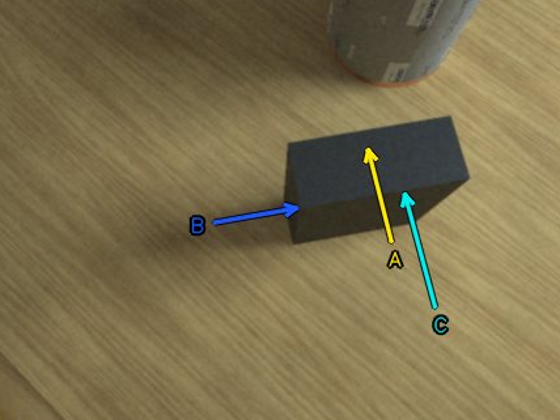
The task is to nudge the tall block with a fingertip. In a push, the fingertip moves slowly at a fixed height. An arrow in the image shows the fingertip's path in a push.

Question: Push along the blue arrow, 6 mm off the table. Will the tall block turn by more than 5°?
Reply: No
